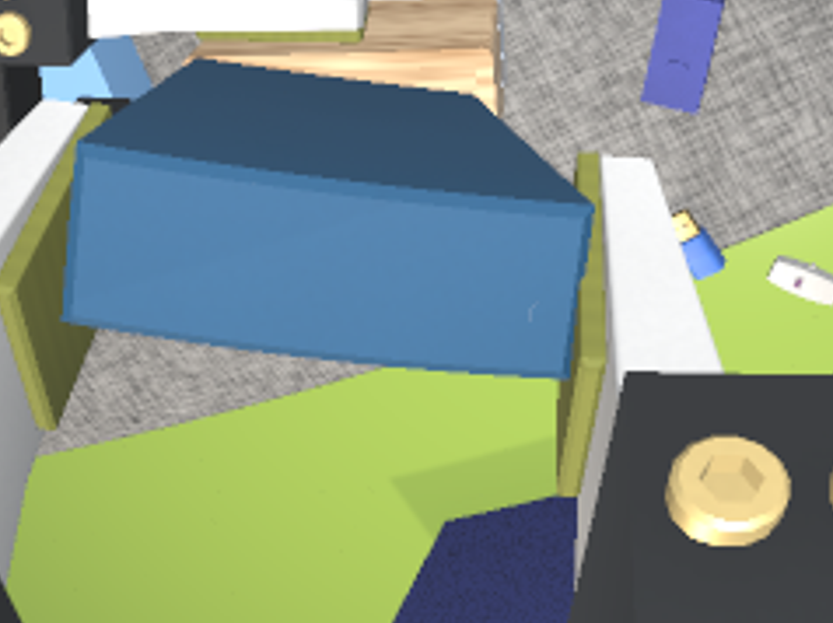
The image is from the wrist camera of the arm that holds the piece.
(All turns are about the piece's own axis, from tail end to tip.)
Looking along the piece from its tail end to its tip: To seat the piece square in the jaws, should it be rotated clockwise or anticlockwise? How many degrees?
Anticlockwise, 3°
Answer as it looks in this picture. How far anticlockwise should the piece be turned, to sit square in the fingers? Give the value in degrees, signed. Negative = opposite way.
3
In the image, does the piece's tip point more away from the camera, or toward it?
Away
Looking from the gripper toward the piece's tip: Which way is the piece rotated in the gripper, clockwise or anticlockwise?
Clockwise
